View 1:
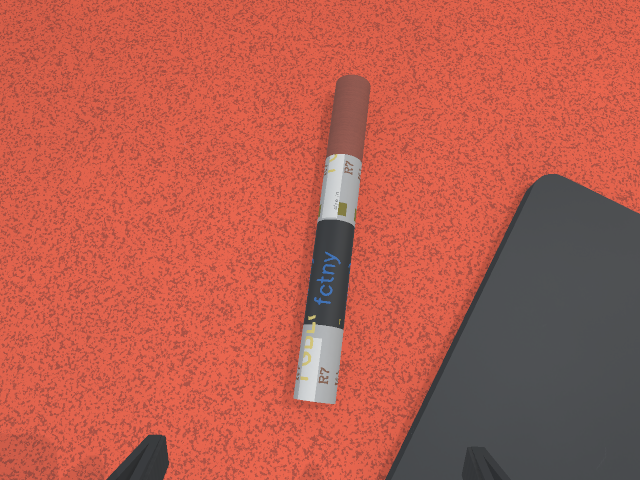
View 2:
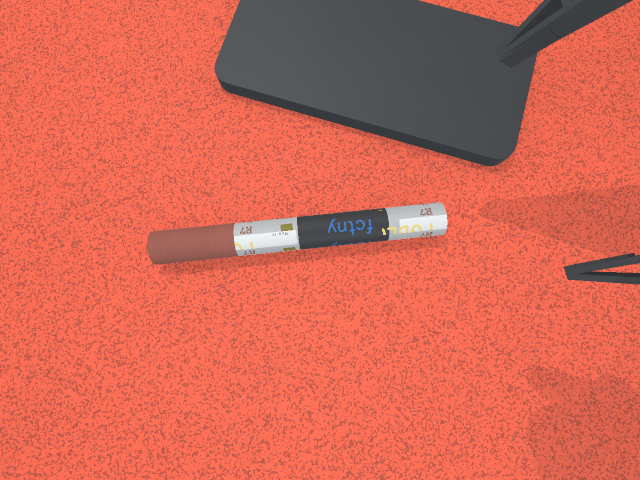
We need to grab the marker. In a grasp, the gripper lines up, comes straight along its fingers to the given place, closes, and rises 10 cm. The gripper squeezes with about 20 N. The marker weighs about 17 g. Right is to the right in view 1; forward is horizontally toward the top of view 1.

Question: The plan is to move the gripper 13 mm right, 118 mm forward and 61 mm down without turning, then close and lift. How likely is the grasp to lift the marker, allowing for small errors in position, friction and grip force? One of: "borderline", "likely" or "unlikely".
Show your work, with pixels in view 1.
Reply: Open fingertips: [267, 136] and [425, 141]
Their height above the table: 14 mm
Way in: clear.
The fingers overlap it by 7 mm from their tips.
Width at the pads: 14 mm
Once gripped, the pads press on it about 25° from head-on.
Weight: about 17 g
Center of mass: [335, 225]
The pads can hold that.
Answer: likely
